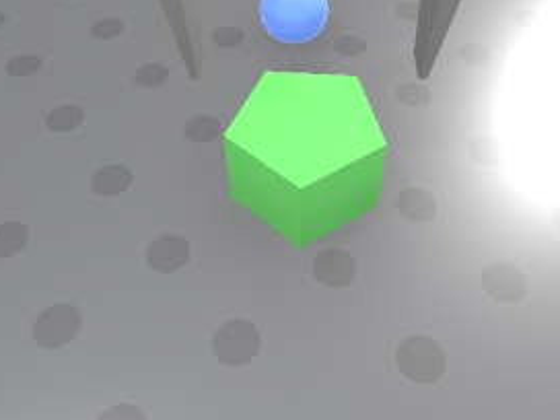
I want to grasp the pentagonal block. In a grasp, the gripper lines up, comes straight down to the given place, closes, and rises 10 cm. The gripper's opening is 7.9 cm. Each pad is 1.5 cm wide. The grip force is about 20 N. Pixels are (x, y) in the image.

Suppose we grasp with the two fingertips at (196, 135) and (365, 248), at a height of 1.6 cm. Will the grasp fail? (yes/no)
no
